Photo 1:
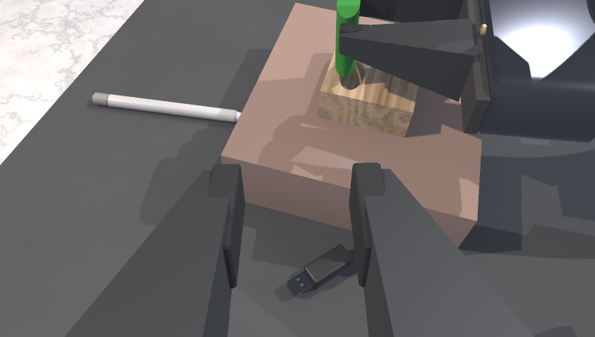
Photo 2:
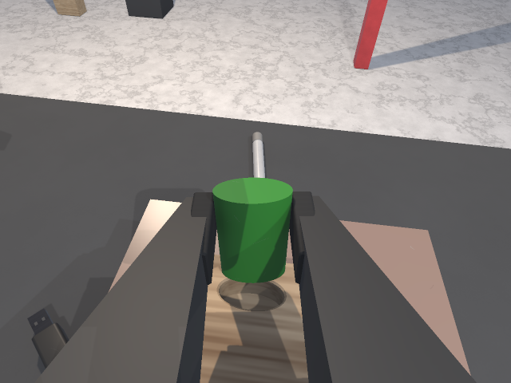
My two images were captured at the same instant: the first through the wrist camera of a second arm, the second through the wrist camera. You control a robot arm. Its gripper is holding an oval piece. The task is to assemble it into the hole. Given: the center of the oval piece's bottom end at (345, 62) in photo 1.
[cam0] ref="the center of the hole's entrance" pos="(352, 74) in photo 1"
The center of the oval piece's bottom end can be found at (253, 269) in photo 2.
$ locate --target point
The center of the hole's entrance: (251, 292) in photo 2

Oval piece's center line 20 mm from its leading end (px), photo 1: (347, 32)
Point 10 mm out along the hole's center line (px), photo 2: (252, 278)
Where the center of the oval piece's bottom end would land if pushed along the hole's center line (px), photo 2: (252, 280)
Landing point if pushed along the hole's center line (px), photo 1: (343, 72)

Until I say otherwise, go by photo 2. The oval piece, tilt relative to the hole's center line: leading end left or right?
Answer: Right

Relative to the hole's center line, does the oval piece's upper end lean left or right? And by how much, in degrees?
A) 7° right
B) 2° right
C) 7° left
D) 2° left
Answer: D

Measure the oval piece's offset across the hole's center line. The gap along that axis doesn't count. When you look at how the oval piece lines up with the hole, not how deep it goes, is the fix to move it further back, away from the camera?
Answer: No

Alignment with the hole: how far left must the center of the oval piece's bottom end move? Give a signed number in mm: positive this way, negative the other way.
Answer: 0.2

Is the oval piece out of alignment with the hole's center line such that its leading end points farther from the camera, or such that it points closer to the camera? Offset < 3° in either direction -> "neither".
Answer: Closer

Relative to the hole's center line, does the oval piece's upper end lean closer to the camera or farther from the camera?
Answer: Farther

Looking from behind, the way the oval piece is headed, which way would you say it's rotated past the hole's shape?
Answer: Counterclockwise.

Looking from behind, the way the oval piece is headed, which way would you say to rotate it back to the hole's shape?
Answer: Clockwise.

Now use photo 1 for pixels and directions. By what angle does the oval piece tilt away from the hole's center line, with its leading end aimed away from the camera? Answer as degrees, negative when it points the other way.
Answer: 2

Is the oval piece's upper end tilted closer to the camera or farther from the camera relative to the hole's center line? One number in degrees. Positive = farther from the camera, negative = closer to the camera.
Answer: -2
